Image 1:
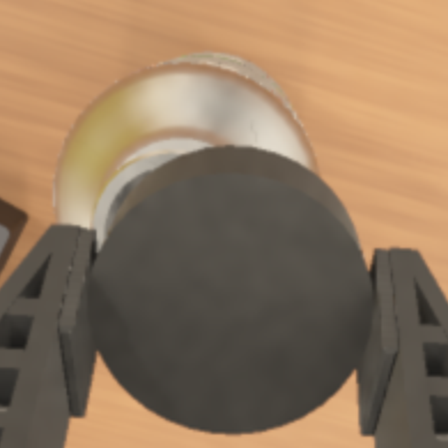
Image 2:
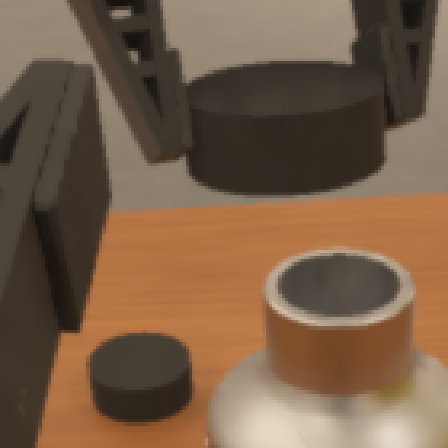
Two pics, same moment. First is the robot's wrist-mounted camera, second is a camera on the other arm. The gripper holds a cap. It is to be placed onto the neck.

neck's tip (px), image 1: [174, 235]
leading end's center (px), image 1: [233, 271]
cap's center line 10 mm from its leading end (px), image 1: [231, 305]
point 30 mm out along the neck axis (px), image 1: [151, 294]
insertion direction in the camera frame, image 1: [0.00, -0.30, 0.96]
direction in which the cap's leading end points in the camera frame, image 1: [0.00, -0.41, 0.91]
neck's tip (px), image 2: [338, 283]
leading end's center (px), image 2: [286, 162]
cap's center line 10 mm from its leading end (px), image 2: [282, 97]
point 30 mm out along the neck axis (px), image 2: [338, 110]
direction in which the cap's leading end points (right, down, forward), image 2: [0.03, 0.94, 0.35]
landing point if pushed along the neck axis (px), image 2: [289, 297]
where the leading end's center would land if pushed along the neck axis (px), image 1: [237, 229]
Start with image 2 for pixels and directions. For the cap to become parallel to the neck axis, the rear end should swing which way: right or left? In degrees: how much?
2° right
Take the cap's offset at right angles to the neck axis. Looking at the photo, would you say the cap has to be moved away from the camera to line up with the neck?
Yes
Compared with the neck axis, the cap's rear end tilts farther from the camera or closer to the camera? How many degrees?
6° farther
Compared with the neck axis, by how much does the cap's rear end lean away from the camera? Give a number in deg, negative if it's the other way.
6
